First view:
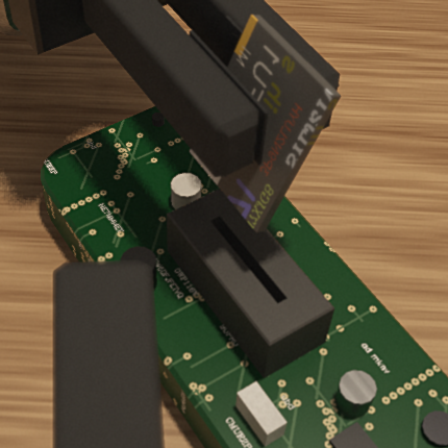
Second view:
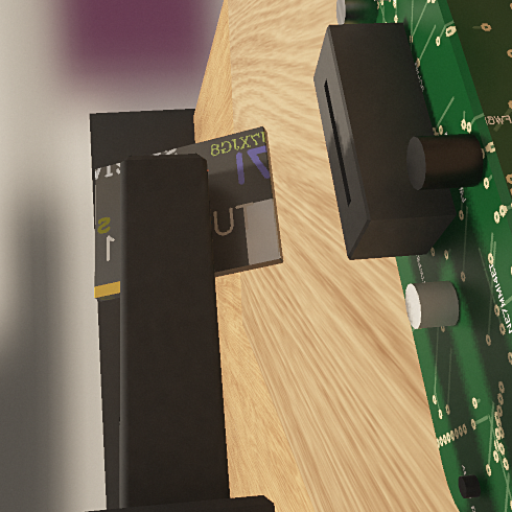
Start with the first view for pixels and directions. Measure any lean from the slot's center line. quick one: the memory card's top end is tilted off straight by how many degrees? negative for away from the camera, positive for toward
-14°
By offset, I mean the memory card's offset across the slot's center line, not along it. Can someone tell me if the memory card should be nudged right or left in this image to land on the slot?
It should be nudged right.
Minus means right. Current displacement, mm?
5.5 mm
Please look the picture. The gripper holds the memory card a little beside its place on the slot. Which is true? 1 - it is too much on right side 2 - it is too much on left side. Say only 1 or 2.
2
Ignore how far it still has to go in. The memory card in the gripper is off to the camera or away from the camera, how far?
Away from the camera, 7.1 mm.
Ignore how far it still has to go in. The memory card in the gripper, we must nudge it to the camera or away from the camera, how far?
To the camera, 7.1 mm.
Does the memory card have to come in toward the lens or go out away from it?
in
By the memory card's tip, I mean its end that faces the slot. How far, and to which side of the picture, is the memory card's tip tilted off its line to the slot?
19° to the left
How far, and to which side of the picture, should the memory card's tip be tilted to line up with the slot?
19° to the right
